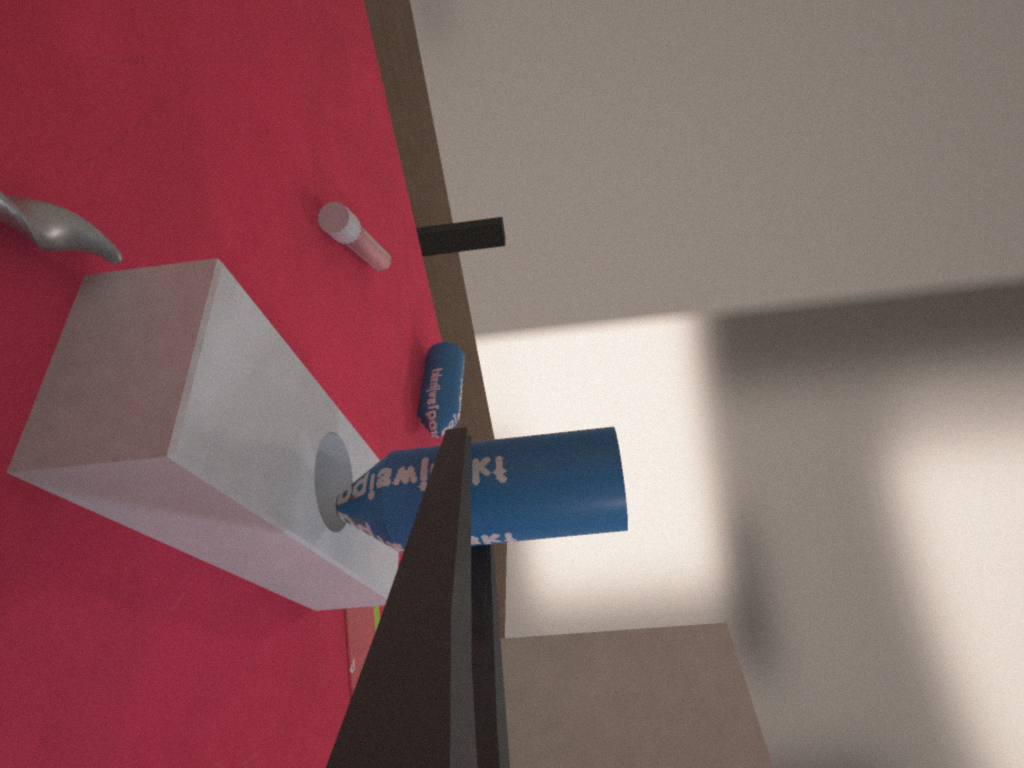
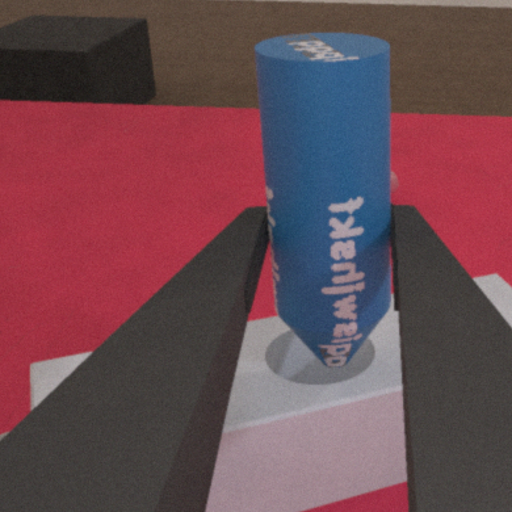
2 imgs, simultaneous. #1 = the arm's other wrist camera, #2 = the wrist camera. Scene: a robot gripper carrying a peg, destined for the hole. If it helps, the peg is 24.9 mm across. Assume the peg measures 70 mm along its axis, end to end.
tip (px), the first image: (340, 506)
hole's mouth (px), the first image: (335, 481)
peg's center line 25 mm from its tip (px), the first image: (438, 496)
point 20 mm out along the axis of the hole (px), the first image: (412, 474)
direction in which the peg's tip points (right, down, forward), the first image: [-0.99, 0.12, 0.09]
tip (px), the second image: (335, 360)
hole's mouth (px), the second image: (320, 352)
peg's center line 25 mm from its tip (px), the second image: (331, 260)
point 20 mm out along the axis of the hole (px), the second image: (317, 275)
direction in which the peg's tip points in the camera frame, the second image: [-0.01, 0.90, 0.45]
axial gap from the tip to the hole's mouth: 0.13 cm
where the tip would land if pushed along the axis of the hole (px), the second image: (335, 365)
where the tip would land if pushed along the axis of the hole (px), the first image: (335, 506)
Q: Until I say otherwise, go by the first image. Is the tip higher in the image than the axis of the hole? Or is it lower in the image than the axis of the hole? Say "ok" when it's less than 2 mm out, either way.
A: lower
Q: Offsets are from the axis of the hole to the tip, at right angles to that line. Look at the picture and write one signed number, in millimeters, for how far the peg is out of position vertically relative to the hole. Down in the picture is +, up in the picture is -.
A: +6.3 mm
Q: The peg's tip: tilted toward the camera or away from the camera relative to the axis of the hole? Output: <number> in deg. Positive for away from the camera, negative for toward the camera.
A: 1
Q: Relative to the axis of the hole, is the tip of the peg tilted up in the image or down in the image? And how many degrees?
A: down, 1°
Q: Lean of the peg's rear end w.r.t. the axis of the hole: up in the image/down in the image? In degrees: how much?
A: up, 1°
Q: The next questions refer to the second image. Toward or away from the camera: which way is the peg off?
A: Toward the camera
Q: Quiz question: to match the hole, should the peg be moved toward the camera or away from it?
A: Away from it
